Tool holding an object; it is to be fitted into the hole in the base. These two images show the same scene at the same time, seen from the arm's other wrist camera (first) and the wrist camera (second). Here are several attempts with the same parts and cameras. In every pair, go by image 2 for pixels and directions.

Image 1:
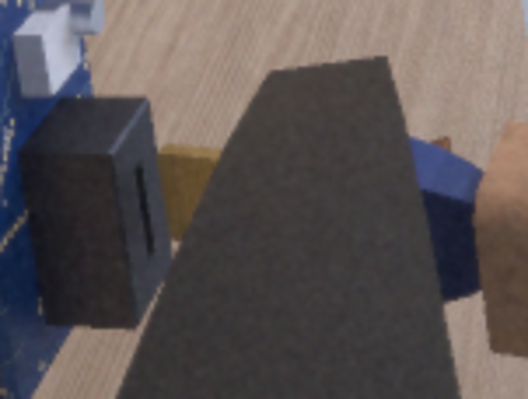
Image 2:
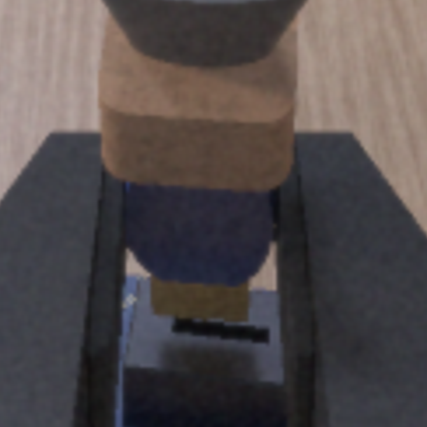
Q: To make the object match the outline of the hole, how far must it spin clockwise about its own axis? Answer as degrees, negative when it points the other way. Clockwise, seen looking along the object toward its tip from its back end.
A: 2.1
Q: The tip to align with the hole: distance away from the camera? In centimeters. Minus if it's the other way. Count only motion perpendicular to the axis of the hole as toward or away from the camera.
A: -0.01
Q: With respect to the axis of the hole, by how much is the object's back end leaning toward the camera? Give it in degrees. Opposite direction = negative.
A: 8.1
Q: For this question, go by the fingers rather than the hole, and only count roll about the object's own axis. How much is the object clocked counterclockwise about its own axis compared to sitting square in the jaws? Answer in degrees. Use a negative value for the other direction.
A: -4.5
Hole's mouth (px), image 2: [220, 330]

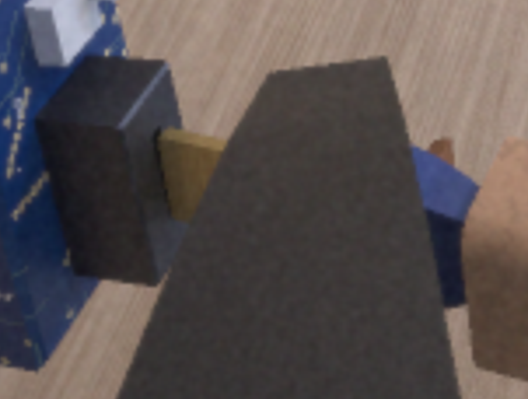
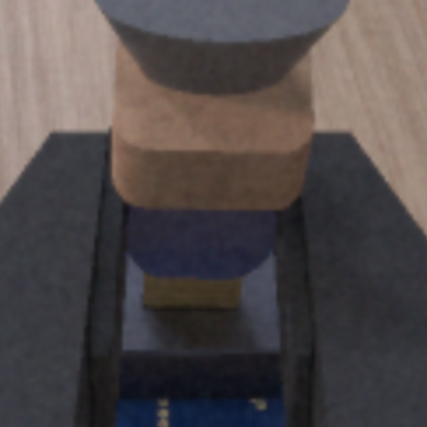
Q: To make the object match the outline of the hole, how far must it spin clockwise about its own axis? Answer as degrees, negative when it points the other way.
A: -0.7
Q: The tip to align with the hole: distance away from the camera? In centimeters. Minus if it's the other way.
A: 0.00
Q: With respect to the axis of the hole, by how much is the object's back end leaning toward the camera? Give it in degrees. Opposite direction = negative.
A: 5.0
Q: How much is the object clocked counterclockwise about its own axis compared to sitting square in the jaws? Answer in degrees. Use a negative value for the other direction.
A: -0.1
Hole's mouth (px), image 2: [191, 301]
